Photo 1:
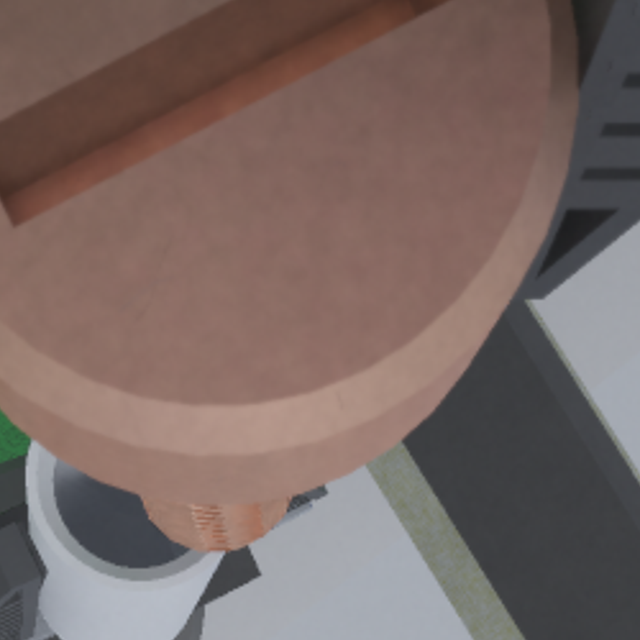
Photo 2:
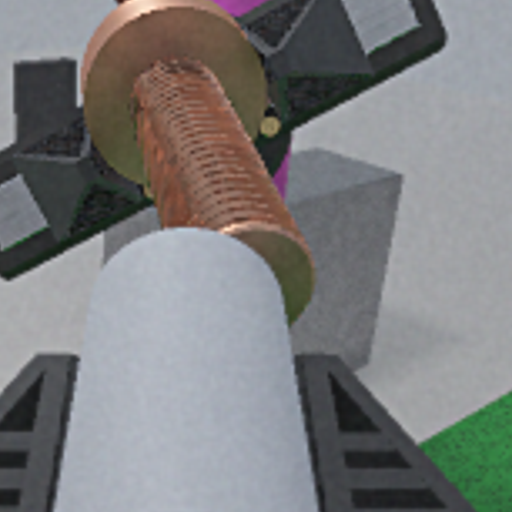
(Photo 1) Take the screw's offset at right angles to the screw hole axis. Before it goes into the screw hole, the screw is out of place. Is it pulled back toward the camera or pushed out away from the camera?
Pushed out
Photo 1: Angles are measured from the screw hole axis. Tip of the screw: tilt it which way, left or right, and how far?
6° to the left
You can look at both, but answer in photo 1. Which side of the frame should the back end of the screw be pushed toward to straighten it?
Right
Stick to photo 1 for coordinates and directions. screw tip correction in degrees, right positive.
-6
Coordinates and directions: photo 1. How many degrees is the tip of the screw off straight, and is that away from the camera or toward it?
6°, away from the camera
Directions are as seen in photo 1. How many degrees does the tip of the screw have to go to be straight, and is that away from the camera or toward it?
6°, toward the camera
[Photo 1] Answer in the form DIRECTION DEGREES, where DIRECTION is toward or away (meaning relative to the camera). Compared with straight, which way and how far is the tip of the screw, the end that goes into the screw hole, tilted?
away 6
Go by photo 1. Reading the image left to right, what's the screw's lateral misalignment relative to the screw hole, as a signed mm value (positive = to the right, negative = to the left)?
+8.8 mm
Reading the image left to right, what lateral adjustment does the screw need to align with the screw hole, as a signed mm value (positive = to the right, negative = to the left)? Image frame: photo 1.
-8.8 mm
